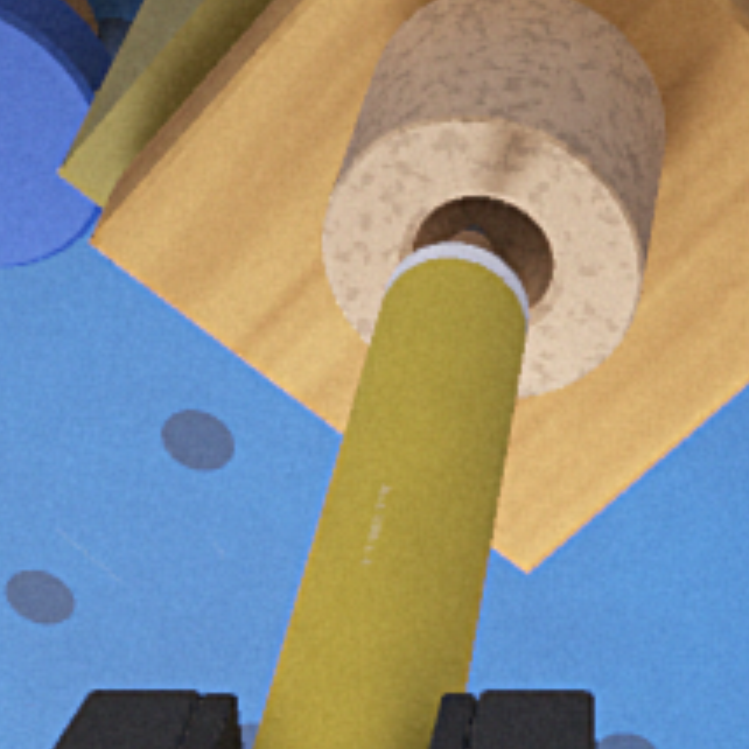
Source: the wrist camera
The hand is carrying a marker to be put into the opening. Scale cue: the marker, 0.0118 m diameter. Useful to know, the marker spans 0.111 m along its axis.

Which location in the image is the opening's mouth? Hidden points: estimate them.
(482, 265)
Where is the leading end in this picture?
(475, 231)
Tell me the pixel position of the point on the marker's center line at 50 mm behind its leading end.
(412, 503)
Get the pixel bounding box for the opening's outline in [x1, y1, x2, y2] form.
[411, 202, 552, 326]
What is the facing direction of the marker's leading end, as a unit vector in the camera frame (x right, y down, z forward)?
[0.00, -0.59, 0.81]
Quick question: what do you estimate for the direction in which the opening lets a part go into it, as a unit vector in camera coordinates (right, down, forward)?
[0.06, -0.70, 0.71]
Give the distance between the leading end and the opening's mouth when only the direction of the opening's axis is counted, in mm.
2.1 mm
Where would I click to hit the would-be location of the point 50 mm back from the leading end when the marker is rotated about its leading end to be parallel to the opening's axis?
(379, 592)
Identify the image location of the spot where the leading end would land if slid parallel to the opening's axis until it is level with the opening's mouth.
(478, 218)
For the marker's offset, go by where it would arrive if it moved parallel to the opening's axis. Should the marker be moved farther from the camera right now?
Yes
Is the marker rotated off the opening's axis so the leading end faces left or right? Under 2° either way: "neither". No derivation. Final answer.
neither
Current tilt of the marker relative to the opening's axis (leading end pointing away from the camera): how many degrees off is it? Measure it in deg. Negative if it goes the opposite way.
9
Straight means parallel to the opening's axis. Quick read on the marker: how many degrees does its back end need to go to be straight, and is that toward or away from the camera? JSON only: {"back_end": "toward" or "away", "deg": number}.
{"back_end": "away", "deg": 9}
